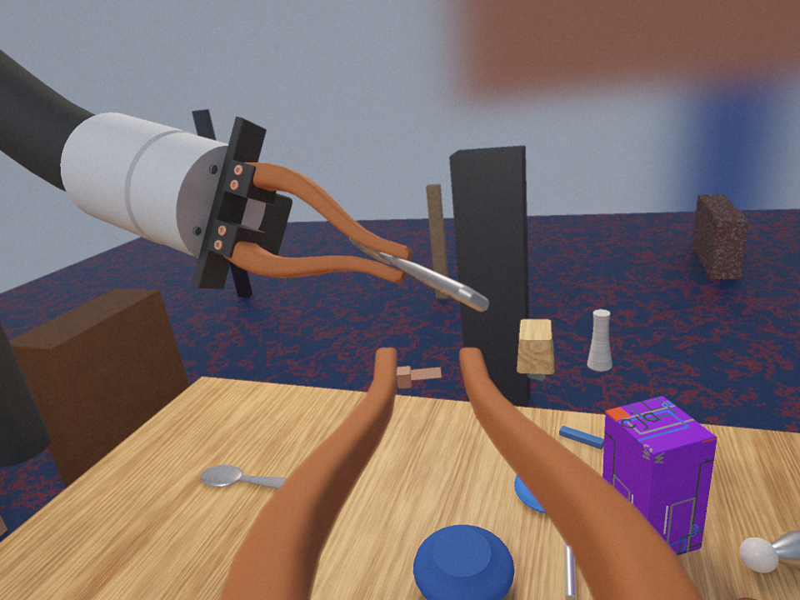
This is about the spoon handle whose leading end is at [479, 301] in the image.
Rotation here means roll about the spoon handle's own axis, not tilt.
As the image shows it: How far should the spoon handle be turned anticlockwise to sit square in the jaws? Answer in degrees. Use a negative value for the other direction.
+14

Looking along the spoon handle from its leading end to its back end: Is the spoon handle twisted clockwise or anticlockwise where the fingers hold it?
clockwise
